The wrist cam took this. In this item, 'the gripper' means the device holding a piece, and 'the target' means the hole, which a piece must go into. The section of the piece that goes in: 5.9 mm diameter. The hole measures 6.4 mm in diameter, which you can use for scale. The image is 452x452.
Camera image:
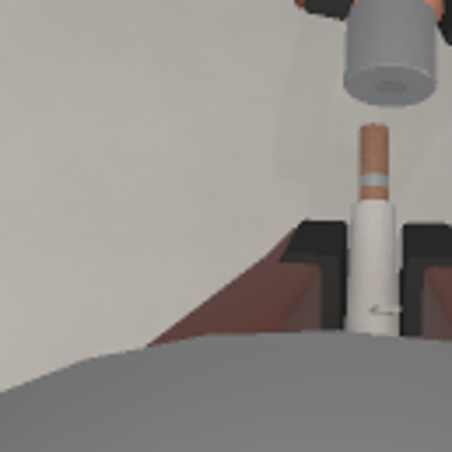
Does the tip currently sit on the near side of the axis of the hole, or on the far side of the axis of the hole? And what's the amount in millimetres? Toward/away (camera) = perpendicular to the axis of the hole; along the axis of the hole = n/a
near side, 2.7 mm
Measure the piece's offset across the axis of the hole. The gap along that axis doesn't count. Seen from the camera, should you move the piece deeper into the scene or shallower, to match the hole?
Deeper
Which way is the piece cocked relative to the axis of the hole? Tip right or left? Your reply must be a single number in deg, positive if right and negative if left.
-0.8
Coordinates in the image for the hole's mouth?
(390, 87)
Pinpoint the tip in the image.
(374, 128)
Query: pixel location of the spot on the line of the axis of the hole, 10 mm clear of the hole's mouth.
(389, 132)
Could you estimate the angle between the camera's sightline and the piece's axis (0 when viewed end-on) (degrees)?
68.3°
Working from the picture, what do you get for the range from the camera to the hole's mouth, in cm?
17.2 cm
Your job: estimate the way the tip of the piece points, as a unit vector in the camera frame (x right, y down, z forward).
[0.01, -0.94, 0.35]
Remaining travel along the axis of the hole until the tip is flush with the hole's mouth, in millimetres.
10.5 mm
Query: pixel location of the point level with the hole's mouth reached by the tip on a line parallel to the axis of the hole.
(375, 81)
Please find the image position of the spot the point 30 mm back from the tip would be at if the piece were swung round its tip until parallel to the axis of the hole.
(370, 278)
